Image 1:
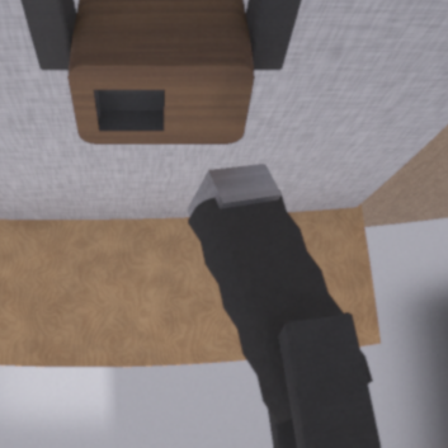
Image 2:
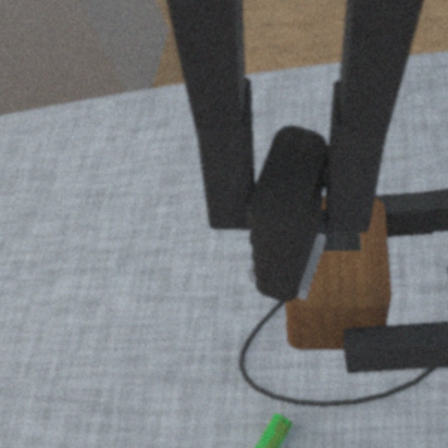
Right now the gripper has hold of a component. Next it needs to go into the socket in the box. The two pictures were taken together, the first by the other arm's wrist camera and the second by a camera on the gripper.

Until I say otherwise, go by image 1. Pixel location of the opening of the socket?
[130, 111]
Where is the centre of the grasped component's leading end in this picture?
[225, 185]
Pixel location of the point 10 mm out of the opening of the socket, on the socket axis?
[128, 147]
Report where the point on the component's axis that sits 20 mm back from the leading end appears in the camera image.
[258, 256]
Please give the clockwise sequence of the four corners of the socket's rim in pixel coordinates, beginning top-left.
[93, 89], [164, 89], [164, 131], [98, 131]
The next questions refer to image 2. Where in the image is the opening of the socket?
[333, 229]
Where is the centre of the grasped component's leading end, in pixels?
[287, 265]
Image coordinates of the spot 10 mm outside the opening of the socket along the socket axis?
[334, 207]
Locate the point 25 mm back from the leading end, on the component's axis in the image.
[287, 232]
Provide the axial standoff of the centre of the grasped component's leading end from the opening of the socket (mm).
12.3 mm
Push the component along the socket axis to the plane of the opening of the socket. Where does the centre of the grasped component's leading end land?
[288, 291]
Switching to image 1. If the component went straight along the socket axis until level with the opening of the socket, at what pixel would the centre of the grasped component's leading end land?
[222, 143]
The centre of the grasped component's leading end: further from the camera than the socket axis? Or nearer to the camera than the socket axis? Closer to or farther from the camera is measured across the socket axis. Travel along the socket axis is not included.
further
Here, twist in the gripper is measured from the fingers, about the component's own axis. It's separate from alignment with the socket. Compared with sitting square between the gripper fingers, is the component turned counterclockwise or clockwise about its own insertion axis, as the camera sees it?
Clockwise
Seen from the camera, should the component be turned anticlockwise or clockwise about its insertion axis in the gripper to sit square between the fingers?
Anticlockwise
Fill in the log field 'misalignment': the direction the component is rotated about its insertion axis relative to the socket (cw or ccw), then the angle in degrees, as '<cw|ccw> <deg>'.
cw 17
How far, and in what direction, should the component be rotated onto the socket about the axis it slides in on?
17 degrees counterclockwise
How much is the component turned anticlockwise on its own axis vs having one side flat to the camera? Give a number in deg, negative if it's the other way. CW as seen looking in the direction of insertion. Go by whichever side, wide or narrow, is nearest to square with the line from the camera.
-35
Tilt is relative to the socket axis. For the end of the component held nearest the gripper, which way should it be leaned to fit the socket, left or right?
left
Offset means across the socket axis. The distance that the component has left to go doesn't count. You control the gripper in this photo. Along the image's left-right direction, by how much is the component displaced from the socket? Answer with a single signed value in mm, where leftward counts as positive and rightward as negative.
-21.9 mm
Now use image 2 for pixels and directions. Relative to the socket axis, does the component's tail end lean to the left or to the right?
right
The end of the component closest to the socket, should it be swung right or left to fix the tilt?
It should be swung right.
